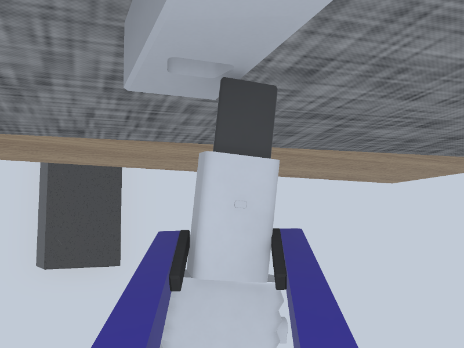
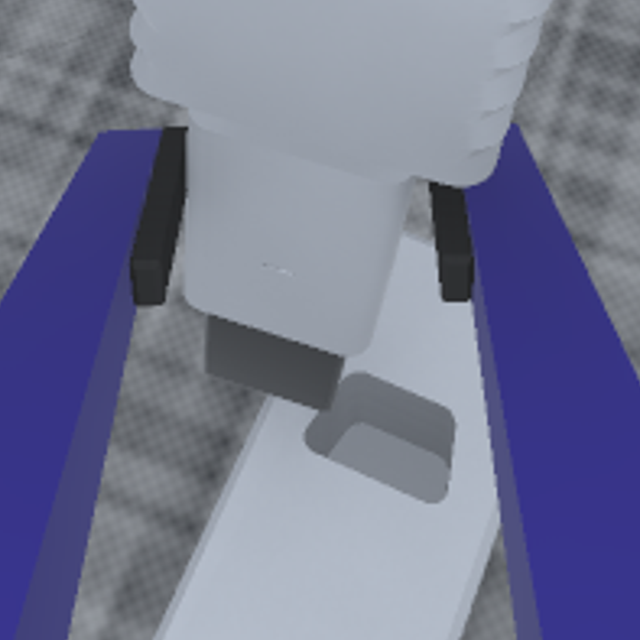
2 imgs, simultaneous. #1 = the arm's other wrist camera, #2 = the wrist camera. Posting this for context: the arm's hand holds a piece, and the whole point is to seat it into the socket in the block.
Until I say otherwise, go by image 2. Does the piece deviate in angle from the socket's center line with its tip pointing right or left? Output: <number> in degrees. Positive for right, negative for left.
-8

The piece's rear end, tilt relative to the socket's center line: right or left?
Right

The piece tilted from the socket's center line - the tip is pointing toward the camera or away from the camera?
Toward

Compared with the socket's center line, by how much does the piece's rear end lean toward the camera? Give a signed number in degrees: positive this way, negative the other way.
-5

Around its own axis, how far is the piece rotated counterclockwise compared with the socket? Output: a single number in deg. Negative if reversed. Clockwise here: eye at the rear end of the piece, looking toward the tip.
8

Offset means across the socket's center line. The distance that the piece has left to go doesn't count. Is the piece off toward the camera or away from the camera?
away from the camera

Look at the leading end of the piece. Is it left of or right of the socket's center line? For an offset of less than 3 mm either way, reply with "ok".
Left

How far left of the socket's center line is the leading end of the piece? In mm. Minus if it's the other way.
11.0
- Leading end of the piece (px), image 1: (246, 84)
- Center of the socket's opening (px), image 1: (197, 68)
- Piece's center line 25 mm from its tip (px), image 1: (235, 182)
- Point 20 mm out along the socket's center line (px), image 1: (197, 150)
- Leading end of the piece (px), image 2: (277, 358)
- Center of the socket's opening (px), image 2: (387, 432)
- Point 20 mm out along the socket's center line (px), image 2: (387, 368)
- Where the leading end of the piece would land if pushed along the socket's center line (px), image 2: (278, 364)
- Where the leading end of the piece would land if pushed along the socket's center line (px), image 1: (245, 78)
